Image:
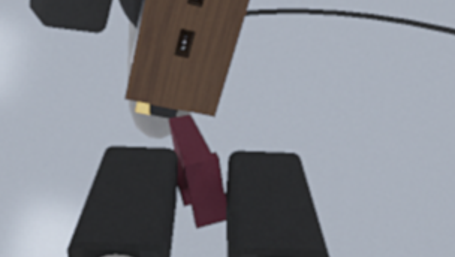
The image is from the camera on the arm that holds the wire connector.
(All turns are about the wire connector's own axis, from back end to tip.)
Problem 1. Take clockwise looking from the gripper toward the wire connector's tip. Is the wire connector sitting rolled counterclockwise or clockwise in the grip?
Counterclockwise
